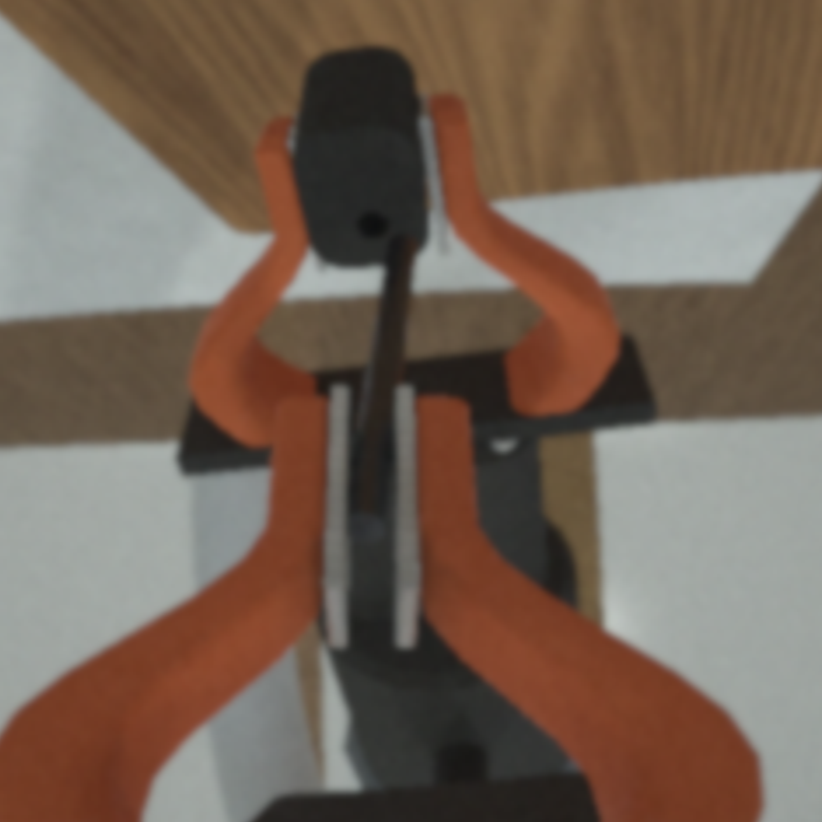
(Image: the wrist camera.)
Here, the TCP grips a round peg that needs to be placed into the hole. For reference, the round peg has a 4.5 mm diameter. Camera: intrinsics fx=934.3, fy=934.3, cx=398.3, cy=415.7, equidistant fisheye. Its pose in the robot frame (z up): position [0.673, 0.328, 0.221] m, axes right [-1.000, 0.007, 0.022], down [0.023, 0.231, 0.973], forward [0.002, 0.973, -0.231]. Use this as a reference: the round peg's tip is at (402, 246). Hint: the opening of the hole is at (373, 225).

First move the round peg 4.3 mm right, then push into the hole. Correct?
Not yet. That move goes the wrong way. Swing the round peg's back end 5° right and 8° away from the camera, pivoting on its leading end. Shift the round peg 4.3 mm left. Then push it straight in.

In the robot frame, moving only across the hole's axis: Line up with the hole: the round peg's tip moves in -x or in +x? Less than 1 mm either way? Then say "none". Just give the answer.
+x

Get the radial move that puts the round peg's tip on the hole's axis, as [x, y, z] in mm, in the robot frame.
[4.3, -0.1, -0.1]

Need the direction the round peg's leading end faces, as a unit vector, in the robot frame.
[-0.09, 0.60, -0.80]

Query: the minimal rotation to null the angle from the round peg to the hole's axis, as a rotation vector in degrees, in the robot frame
[-8, -4, -2]
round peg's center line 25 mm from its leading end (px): (388, 342)
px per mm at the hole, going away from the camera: 5.2
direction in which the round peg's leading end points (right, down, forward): [0.07, -0.64, 0.76]

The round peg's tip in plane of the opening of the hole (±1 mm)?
no
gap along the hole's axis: 5.2 mm
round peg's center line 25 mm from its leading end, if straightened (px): (406, 364)
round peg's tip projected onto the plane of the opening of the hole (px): (401, 225)
